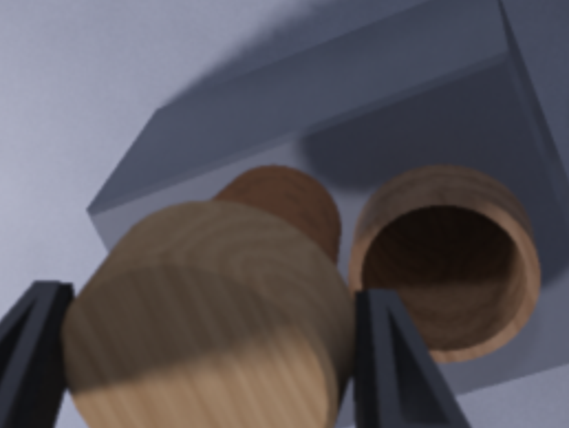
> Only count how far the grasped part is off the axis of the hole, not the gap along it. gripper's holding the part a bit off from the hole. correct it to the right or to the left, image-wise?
to the right

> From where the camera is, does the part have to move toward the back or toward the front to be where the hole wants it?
back

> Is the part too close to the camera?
Yes.

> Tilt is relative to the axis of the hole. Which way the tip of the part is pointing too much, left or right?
It points too much to the right.

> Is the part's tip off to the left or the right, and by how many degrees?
The right, 7°

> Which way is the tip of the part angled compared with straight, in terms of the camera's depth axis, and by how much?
Toward the camera, 5°

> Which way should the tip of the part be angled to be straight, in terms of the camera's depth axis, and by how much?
Away from the camera, 5°
